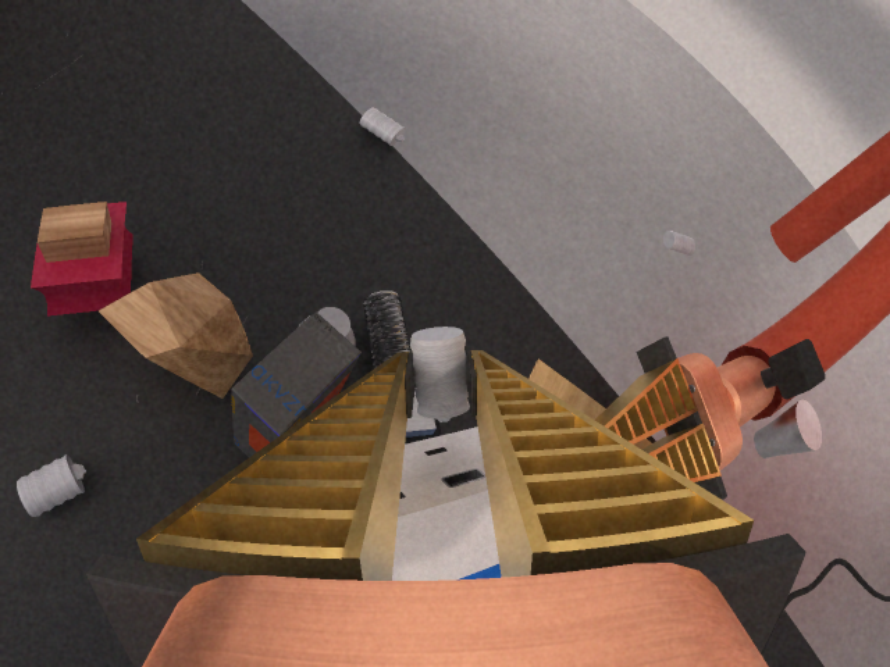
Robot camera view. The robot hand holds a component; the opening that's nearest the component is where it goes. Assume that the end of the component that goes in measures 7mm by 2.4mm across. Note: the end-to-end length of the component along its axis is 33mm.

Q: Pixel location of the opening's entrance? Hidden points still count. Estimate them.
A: (436, 451)
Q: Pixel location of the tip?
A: (444, 421)
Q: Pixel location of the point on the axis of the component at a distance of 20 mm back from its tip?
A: (440, 370)
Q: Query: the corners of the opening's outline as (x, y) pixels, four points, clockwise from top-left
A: (424, 451), (443, 447), (447, 450), (428, 455)
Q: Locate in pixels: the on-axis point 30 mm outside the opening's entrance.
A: (436, 372)
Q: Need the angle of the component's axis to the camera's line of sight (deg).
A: 61
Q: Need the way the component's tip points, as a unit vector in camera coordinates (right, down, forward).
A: [0.07, 0.94, 0.33]
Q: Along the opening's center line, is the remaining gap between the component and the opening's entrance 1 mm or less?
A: no
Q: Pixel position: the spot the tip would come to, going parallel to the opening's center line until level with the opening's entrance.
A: (444, 443)
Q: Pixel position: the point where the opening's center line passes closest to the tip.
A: (436, 429)
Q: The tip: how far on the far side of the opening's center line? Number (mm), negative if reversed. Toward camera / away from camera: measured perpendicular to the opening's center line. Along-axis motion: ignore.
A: 6
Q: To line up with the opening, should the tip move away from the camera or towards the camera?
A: towards
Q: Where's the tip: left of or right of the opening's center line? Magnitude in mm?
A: 3 mm right
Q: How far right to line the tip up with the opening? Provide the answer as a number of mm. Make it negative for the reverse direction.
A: -3
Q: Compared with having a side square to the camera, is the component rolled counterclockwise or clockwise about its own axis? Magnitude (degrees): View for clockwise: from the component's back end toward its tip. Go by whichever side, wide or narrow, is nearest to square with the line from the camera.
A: Can't tell exactly from this view: somewhere between 6 degrees clockwise and 27 degrees counterclockwise. I'd look again from closer, or from another side.
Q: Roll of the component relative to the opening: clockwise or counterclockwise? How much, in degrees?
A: Hard to tell from this view: somewhere between 45 degrees clockwise and 11 degrees clockwise. I'd look again from closer, or from another side.
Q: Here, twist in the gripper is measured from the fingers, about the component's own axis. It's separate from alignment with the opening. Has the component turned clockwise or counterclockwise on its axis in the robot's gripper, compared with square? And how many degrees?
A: Unclear from this view: somewhere between 12 degrees clockwise and 21 degrees counterclockwise. A closer look or another angle would help.
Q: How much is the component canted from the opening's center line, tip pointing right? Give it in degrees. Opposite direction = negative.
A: 5
